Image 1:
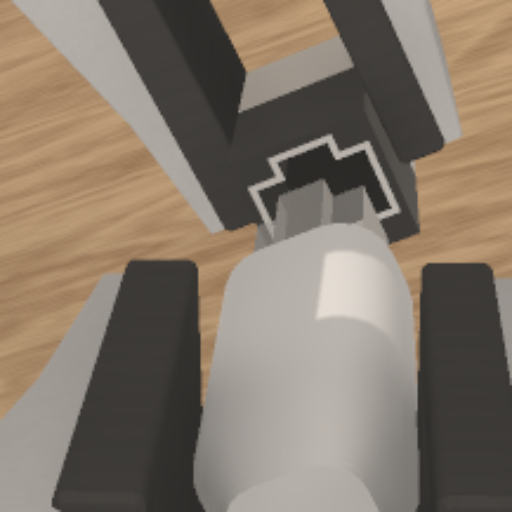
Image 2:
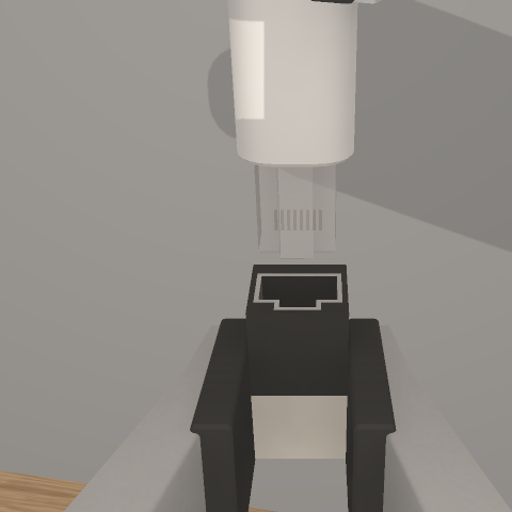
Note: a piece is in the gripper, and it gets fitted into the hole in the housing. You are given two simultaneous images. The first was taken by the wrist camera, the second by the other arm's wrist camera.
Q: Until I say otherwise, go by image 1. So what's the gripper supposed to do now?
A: It's lined up and straight, so push it straight in.
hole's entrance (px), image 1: (324,199)
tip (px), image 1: (323,232)
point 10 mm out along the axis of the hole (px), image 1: (322,239)
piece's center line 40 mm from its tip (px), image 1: (310,441)
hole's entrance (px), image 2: (298,287)
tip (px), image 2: (297,242)
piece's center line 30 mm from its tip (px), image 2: (293,41)
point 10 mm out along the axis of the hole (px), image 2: (297,231)
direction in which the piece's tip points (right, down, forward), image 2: [0.00, 0.84, 0.54]
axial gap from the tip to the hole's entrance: 8 mm
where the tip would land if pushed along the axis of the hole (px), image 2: (298,287)
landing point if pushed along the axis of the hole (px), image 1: (325,200)
